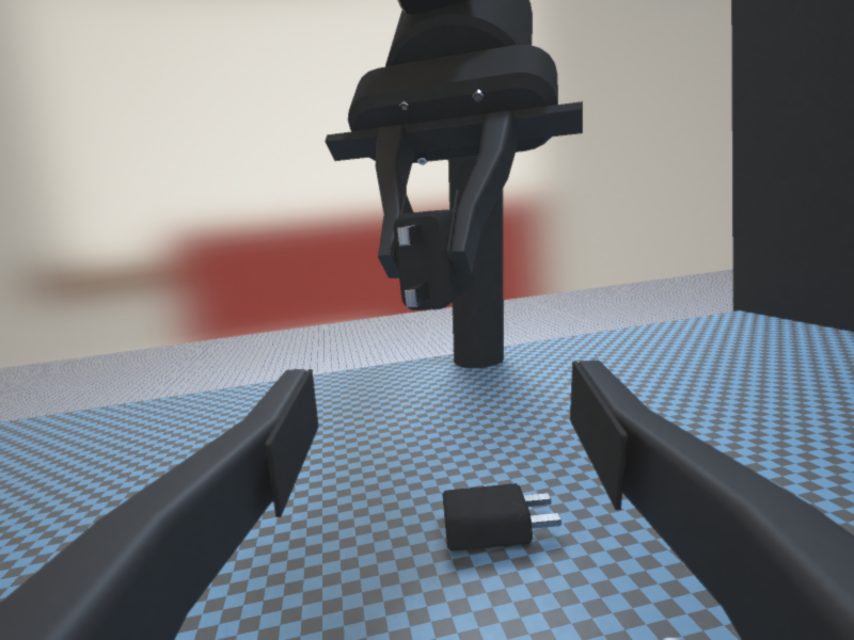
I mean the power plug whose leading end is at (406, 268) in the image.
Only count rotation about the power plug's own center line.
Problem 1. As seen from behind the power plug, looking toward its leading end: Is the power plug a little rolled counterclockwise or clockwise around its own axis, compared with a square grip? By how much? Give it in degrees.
2° clockwise
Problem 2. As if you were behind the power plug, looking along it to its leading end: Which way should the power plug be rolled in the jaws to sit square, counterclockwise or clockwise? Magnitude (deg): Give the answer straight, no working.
2° counterclockwise
